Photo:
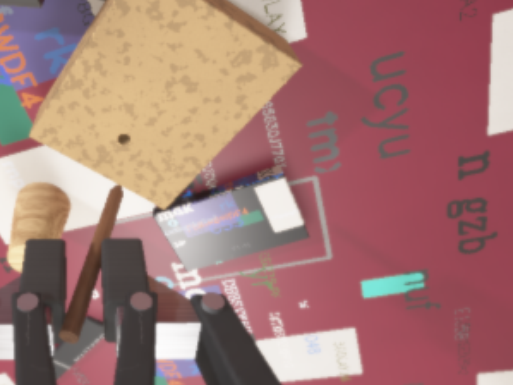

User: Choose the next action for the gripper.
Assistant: Swing the grasped component's tail end 9° right and 3° towards the camera, pivoting on its tip. Move the grasped component 0.7 mm right and 0.5 mm away from the camera. Then slide it straight in.
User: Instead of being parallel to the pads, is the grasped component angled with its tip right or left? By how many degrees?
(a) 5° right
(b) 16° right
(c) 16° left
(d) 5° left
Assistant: b
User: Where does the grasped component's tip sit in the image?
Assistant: (118,187)
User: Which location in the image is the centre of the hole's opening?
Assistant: (123,139)
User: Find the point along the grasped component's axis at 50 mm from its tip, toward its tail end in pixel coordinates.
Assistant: (70,331)
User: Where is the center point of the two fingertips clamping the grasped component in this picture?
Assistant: (83,258)
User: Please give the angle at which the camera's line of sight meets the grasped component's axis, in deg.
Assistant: 43°
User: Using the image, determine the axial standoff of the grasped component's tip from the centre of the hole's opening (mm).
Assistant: 27.9 mm
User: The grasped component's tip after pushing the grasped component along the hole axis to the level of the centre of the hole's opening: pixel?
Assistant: (122,137)
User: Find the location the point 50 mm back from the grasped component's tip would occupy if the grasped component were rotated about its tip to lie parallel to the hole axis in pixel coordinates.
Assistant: (107,330)
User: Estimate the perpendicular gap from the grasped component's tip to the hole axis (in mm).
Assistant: 0.9 mm
